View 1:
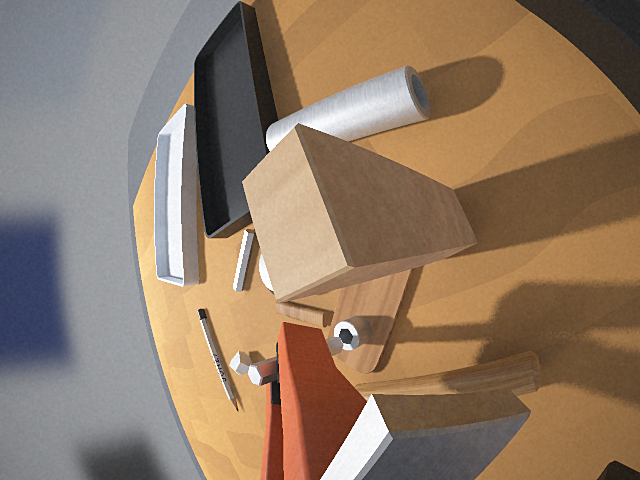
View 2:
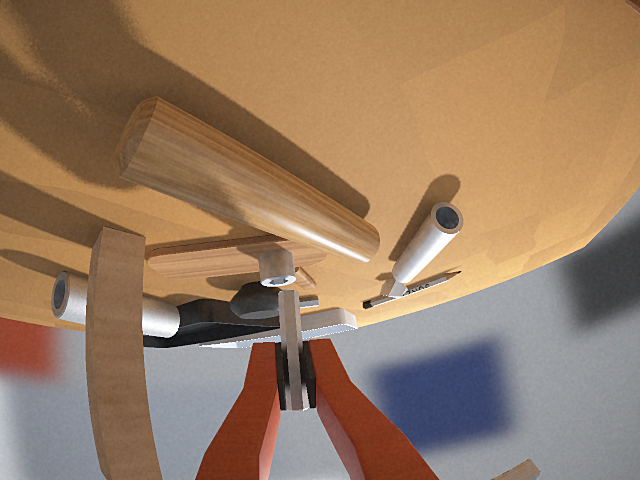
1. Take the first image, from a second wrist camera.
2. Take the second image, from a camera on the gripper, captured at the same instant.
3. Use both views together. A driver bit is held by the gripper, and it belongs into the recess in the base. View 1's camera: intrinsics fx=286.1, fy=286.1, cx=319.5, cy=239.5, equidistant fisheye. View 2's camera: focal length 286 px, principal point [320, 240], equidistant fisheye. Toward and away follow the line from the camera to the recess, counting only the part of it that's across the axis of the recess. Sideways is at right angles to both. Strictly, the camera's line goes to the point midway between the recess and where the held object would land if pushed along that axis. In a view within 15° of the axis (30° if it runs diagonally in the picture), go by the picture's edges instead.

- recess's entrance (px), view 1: [345, 336]
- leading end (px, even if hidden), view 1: [337, 344]
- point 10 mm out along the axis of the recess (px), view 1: [332, 342]
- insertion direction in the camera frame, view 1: [0.67, -0.03, 0.75]
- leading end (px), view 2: [288, 291]
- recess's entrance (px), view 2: [278, 281]
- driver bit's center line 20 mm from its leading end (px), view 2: [291, 338]
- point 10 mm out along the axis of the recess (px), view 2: [281, 304]
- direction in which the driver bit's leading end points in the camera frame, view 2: [-0.09, -0.90, 0.42]
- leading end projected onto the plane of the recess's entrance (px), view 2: [286, 281]
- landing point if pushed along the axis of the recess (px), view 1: [342, 341]

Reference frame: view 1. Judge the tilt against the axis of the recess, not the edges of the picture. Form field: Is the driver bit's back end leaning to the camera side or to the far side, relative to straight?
The back end leans 4.1° to the camera side.

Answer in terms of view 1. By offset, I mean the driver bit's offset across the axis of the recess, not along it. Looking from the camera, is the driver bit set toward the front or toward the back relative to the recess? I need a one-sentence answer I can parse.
It is set toward the back.

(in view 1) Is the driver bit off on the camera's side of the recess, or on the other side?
the other side

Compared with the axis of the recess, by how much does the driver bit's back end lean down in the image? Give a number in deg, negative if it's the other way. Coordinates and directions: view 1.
-1.7

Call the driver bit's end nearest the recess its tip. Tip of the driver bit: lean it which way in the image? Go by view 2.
Left

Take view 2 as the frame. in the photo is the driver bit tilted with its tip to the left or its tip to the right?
right
